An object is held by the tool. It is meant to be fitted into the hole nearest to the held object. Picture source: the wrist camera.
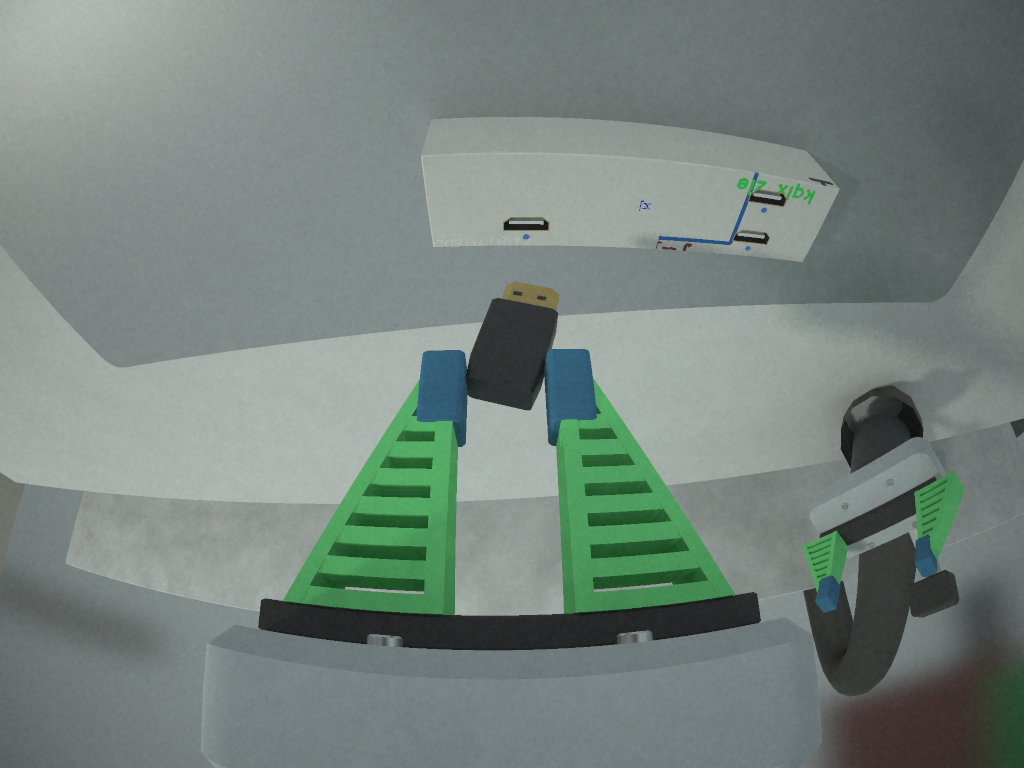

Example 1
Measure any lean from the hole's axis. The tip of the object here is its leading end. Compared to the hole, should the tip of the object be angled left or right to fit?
Left.
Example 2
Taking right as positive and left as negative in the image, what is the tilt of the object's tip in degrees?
16°
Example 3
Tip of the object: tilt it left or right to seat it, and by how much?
Left by 16°
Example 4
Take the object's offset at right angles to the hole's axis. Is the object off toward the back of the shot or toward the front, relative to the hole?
Toward the front
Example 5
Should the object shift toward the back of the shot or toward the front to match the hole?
Toward the back
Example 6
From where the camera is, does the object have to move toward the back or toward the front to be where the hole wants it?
back
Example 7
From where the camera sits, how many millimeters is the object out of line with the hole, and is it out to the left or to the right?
0.7 mm, to the right
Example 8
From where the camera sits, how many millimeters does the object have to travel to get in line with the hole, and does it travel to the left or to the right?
0.7 mm, to the left
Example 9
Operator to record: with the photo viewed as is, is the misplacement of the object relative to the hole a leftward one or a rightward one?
Rightward
